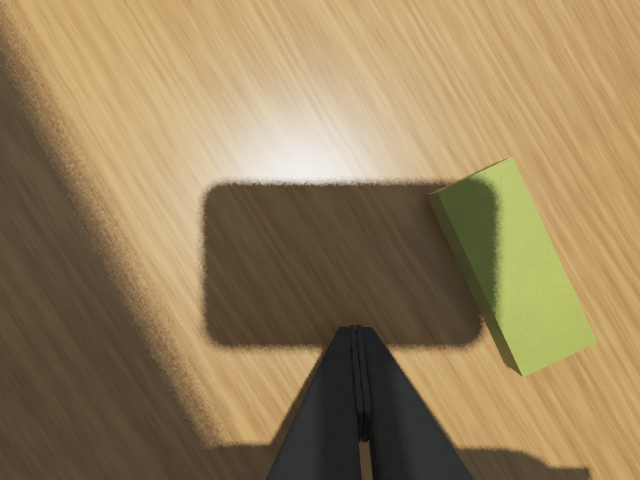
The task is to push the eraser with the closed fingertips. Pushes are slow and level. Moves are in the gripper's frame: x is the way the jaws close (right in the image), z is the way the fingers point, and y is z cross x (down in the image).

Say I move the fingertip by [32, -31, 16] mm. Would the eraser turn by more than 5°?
Yes.

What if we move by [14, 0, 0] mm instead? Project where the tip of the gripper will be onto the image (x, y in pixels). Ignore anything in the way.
[406, 339]
